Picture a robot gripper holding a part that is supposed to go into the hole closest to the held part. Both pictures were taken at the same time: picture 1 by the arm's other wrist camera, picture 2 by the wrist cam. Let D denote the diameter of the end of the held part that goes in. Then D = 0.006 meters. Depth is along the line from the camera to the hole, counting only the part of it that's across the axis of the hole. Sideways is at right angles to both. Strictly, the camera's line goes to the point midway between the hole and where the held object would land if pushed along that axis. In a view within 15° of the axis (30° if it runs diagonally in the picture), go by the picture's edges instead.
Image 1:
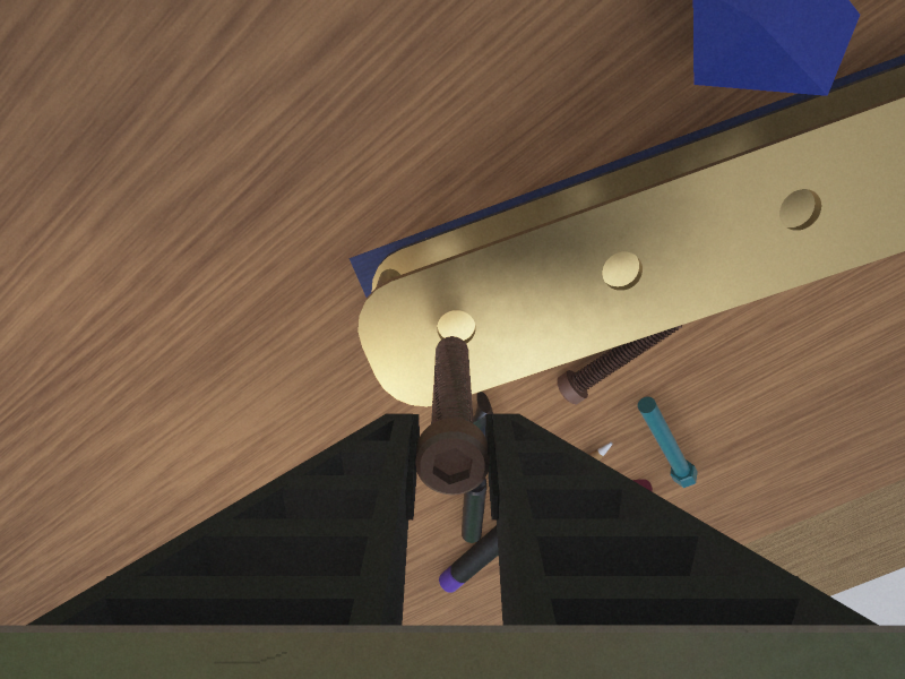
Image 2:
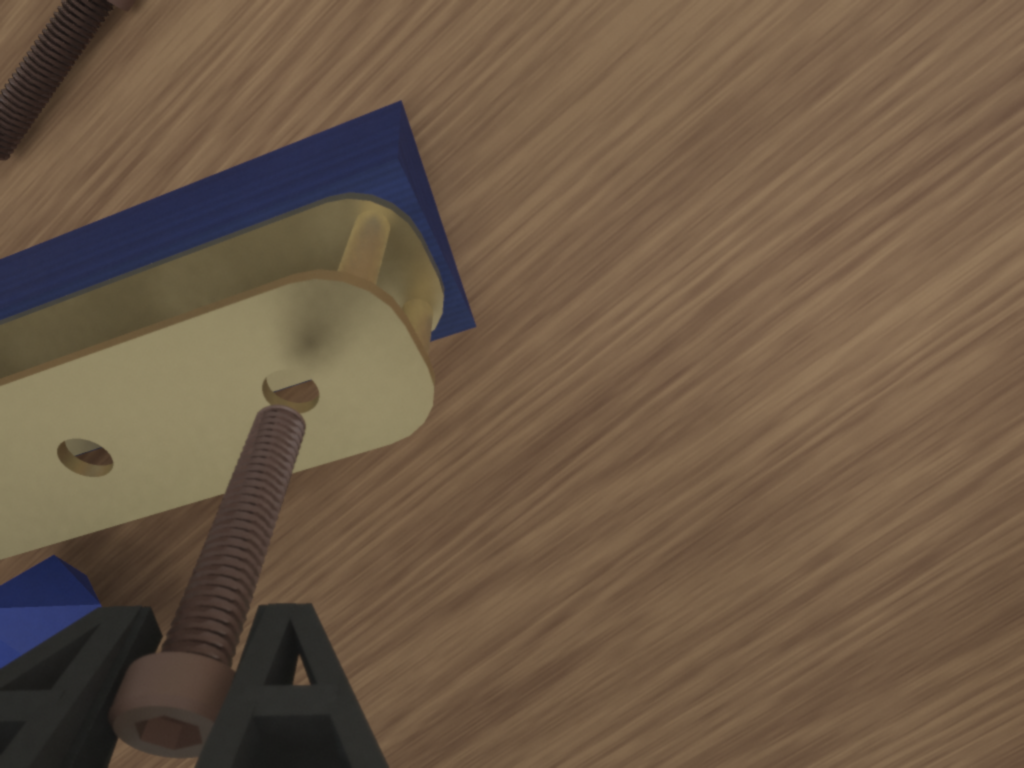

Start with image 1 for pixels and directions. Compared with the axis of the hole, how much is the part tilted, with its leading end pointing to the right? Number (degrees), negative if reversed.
0
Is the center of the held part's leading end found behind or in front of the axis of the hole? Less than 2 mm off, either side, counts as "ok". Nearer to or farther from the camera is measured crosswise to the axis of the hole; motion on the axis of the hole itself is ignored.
ok
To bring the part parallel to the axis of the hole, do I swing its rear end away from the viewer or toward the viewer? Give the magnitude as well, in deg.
0°
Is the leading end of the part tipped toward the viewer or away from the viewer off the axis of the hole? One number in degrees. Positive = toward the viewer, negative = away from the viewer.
0
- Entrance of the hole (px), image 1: [456, 328]
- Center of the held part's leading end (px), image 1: [452, 351]
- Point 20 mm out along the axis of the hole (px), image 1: [457, 374]
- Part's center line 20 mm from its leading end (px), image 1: [452, 403]
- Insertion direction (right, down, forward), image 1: [0.00, -0.38, 0.93]
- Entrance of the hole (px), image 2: [290, 392]
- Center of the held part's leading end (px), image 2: [281, 422]
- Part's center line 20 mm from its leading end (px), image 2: [232, 558]
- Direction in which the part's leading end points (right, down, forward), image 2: [-0.02, -0.61, 0.80]
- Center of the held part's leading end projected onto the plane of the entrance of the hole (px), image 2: [295, 384]
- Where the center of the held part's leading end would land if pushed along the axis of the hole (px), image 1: [452, 335]
